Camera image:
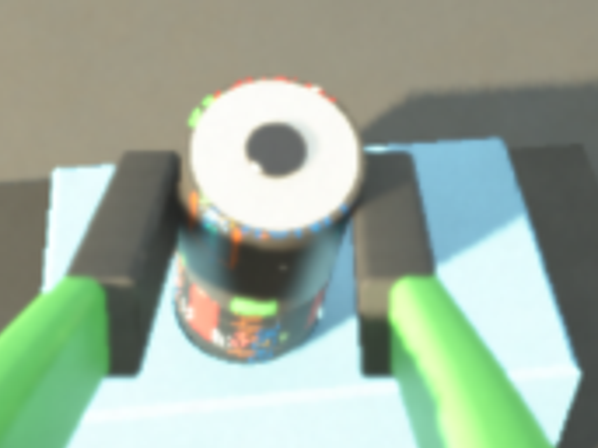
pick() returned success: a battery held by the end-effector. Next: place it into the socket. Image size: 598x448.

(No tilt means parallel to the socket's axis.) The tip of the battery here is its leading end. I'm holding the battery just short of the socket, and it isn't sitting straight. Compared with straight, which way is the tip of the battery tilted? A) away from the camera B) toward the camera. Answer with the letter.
A

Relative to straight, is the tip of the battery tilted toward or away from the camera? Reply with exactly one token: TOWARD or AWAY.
AWAY

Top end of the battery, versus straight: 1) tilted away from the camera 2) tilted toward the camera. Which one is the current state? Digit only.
2

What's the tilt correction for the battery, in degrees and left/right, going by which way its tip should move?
5° right

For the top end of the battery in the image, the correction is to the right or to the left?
left

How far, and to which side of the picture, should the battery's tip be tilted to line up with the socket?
5° to the right

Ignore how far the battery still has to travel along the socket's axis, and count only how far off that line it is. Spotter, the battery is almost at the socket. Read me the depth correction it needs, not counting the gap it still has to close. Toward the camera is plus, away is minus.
-2.4 mm

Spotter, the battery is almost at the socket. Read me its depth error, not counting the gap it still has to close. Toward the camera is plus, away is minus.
+2.4 mm
